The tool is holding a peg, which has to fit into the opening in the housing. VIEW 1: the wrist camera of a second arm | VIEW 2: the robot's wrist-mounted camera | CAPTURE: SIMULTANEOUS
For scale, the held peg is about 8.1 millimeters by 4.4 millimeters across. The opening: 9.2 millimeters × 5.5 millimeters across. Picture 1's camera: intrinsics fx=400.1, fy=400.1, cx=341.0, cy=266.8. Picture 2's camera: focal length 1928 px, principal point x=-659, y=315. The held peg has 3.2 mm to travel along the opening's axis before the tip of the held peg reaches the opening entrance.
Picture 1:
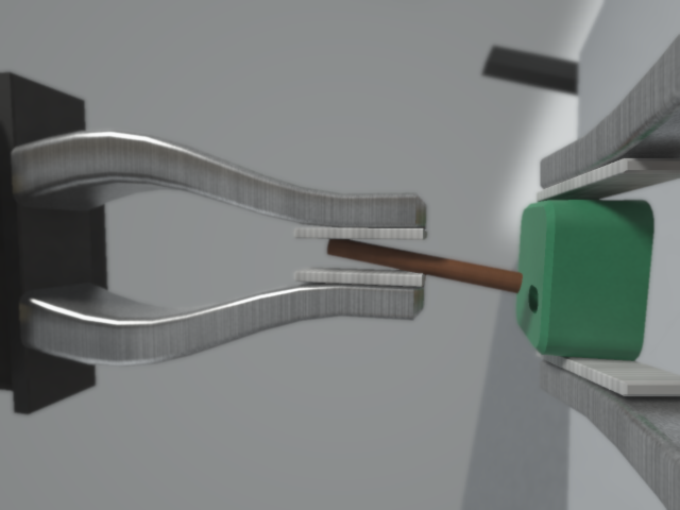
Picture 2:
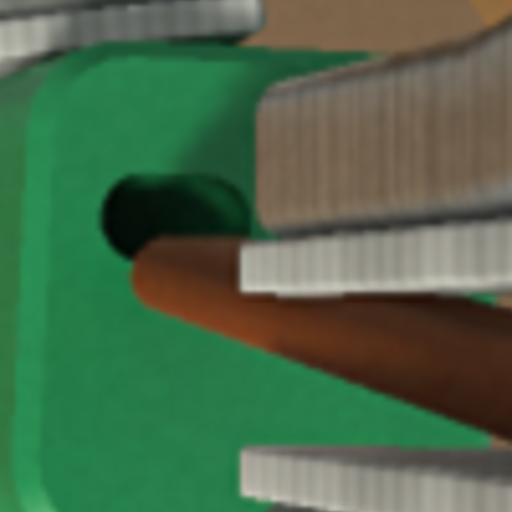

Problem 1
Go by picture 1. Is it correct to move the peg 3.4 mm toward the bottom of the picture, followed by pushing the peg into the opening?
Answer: Not yet. Tilt the peg's rear end 10° toward the bottom of the picture, pivoting on its tip. Twist it 3° clockwise, as seen from its rear end. Then make that move, and guide it straight in.
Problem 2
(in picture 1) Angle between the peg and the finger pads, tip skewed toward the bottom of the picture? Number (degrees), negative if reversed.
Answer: +10
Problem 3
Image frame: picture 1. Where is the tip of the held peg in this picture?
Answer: x=517, y=282
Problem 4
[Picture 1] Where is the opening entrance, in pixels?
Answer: x=533, y=298
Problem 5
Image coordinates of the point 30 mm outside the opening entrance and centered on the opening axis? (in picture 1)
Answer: x=392, y=292
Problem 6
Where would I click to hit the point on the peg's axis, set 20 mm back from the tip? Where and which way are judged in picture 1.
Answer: x=424, y=264
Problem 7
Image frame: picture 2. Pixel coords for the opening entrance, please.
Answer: x=175, y=219
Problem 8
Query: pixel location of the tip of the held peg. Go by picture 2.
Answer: x=199, y=274
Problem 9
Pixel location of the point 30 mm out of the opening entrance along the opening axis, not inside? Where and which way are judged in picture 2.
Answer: x=477, y=180
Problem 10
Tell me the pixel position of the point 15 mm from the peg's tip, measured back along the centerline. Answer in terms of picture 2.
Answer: x=333, y=316
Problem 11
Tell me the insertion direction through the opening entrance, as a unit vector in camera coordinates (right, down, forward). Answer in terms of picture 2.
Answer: [-0.02, 0.01, 1.00]
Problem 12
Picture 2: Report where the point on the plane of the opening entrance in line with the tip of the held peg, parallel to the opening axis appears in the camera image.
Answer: x=174, y=276
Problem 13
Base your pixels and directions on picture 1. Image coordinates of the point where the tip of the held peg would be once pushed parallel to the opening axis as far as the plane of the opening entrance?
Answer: x=534, y=283
